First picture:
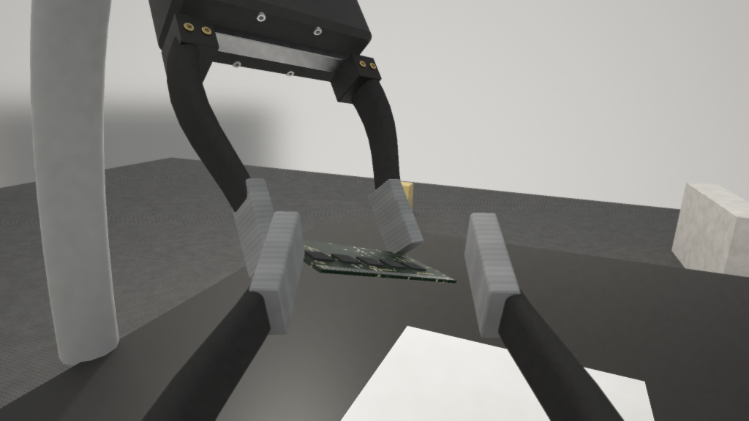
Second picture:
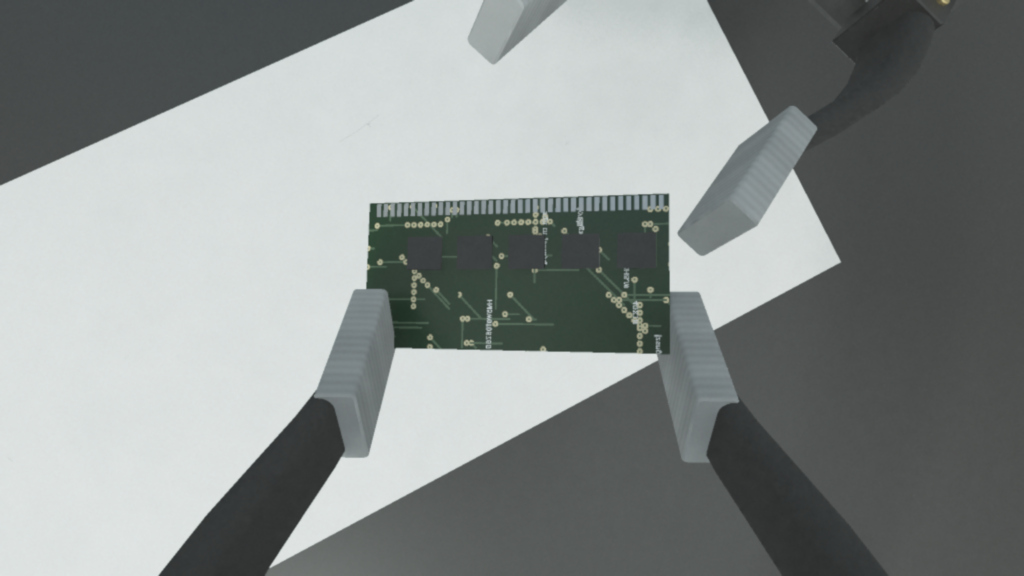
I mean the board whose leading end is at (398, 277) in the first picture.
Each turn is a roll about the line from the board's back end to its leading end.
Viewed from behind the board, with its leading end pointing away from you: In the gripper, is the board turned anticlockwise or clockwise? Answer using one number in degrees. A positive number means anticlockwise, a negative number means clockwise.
12
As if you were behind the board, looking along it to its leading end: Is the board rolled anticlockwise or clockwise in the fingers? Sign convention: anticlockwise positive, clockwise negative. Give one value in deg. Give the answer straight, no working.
12
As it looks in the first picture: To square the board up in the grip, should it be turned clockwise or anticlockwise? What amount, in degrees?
Anticlockwise, 12°
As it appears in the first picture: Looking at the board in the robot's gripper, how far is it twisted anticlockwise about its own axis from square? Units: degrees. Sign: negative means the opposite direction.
-12
